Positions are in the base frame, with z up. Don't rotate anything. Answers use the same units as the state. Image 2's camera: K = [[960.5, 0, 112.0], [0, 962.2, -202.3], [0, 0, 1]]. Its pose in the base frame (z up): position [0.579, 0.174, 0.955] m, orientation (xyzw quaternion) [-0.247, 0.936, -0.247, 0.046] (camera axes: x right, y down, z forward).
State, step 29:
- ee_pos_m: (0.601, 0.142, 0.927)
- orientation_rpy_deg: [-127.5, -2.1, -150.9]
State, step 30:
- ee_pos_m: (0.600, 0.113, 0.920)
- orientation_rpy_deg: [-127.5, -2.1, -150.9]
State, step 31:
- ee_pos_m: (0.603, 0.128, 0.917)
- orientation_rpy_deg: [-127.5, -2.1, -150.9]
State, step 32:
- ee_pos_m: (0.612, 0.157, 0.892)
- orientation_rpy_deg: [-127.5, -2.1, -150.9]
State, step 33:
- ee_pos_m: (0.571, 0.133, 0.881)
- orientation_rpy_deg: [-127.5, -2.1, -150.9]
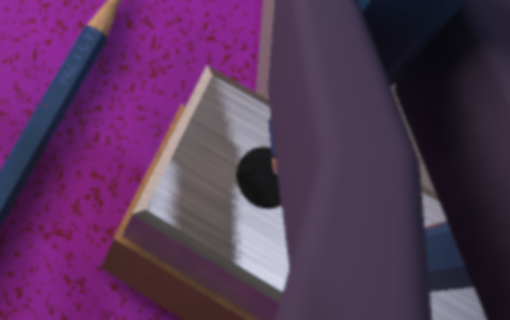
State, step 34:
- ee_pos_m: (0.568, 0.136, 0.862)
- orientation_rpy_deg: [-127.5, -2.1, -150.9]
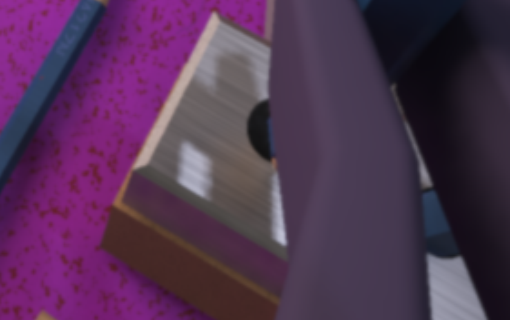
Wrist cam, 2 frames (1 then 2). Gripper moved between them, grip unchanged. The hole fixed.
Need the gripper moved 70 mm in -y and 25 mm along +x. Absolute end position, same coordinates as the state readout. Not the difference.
(0.593, 0.066, 0.862)
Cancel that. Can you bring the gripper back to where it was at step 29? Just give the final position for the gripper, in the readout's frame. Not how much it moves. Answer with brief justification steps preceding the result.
Now at (0.568, 0.136, 0.862)
Move by (0.033, 0.006, 0.065)
x: 0.568 + 0.033 = 0.601
y: 0.136 + 0.006 = 0.142
z: 0.862 + 0.065 = 0.927
=> (0.601, 0.142, 0.927)
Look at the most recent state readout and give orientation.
[-127.5, -2.1, -150.9]
